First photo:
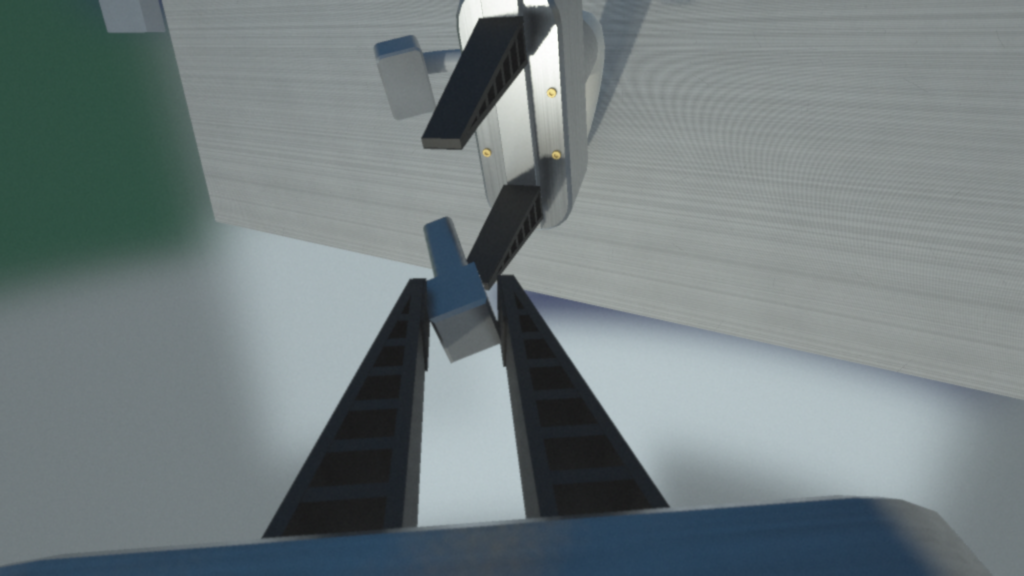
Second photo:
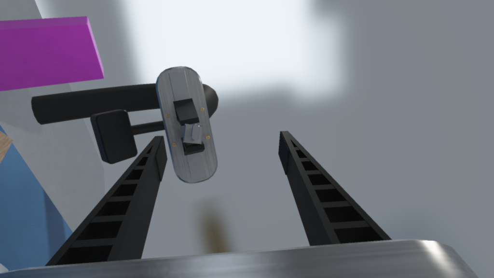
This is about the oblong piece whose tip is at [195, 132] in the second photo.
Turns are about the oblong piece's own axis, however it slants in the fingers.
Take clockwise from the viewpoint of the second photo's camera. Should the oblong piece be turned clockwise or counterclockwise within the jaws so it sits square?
counterclockwise
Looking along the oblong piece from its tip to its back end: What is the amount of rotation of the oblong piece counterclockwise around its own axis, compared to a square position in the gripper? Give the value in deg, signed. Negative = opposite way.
-18
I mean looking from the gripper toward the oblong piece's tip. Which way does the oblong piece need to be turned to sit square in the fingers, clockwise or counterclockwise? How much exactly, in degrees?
18° clockwise
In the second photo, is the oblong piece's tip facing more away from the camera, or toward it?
toward
